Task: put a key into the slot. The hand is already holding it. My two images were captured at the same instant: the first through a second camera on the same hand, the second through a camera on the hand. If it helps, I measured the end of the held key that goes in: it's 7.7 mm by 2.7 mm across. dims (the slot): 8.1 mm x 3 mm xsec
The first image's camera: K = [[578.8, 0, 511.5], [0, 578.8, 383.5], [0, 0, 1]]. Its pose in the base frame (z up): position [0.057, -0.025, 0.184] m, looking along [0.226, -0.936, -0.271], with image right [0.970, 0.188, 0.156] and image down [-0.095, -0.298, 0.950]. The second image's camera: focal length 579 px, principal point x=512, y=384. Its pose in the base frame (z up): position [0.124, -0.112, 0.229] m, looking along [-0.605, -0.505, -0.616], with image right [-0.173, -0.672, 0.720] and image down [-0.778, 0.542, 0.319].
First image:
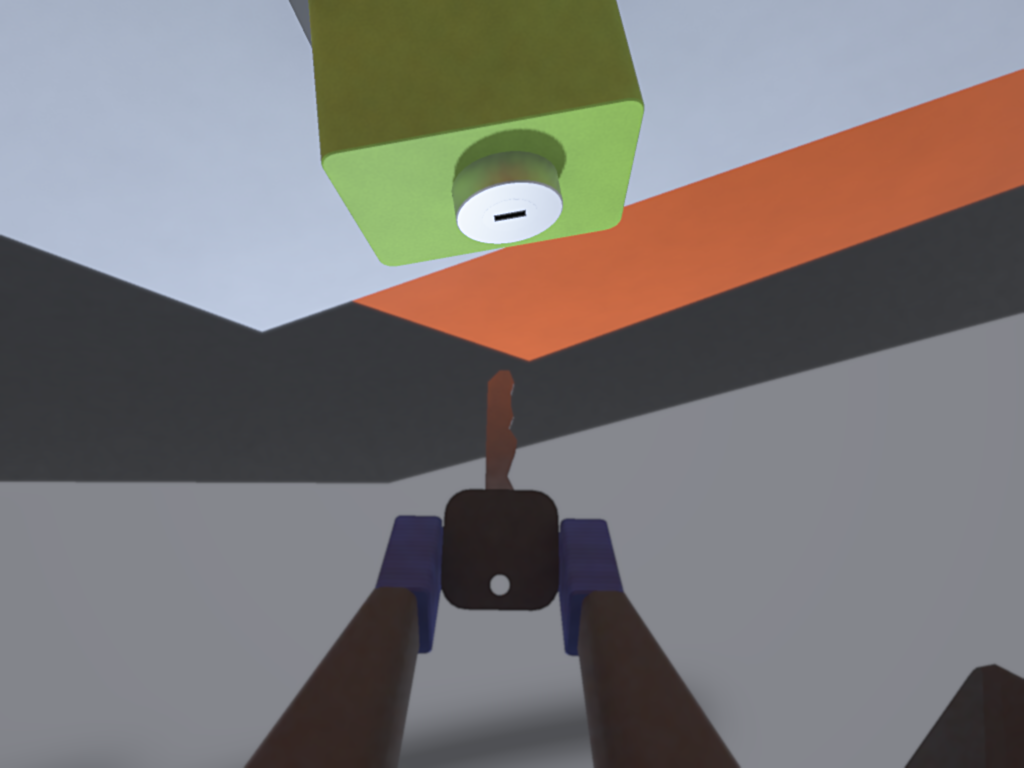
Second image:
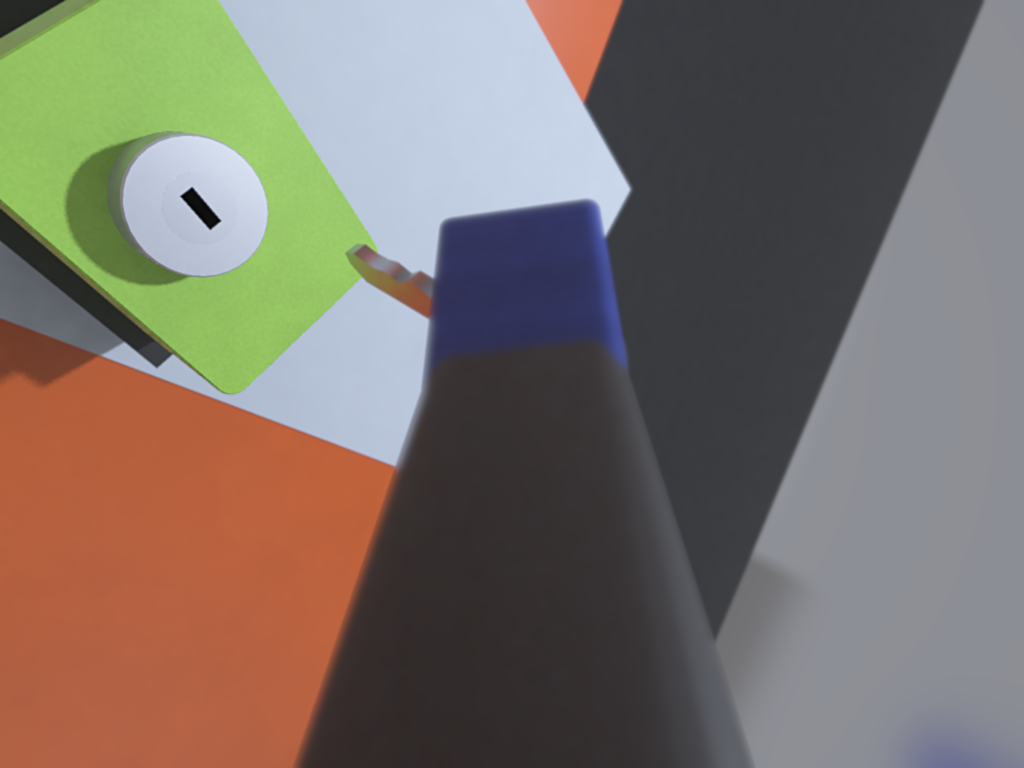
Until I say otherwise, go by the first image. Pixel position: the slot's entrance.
x=510, y=215
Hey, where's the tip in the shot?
x=504, y=372
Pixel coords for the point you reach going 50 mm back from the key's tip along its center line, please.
x=499, y=592
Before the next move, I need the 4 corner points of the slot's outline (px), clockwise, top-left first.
x=493, y=215, x=525, y=209, x=526, y=216, x=494, y=221
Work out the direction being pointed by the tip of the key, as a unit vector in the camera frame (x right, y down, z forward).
[0.02, -0.95, 0.31]
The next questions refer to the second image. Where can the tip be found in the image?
x=353, y=253
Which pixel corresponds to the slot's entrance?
x=201, y=208
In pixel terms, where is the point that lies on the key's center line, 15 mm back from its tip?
x=411, y=286
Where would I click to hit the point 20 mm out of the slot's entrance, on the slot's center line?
x=246, y=224
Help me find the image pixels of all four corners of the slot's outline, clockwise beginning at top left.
x=179, y=196, x=192, y=186, x=221, y=220, x=210, y=230
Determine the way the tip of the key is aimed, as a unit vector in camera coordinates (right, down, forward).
[-0.74, -0.45, 0.50]
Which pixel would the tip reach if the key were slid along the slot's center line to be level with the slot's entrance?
x=252, y=220
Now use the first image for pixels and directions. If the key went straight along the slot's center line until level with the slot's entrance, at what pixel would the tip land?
x=482, y=234
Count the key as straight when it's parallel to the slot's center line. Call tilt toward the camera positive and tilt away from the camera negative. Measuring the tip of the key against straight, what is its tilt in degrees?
-3°
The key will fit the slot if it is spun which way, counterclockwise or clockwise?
counterclockwise
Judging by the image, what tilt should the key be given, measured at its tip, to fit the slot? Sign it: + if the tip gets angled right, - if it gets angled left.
-10°
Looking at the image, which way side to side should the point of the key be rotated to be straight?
Left
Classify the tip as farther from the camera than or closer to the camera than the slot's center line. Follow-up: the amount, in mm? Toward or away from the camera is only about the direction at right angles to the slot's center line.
Farther, 6 mm
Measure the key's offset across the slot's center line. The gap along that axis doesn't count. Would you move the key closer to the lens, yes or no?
Yes
